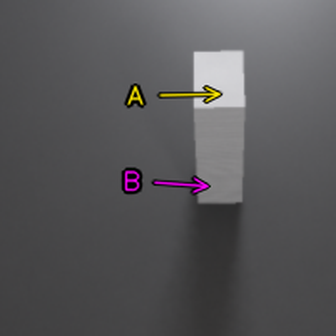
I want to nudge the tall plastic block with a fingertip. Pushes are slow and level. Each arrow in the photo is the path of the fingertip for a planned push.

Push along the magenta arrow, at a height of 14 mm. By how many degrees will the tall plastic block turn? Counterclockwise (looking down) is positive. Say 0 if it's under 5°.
18
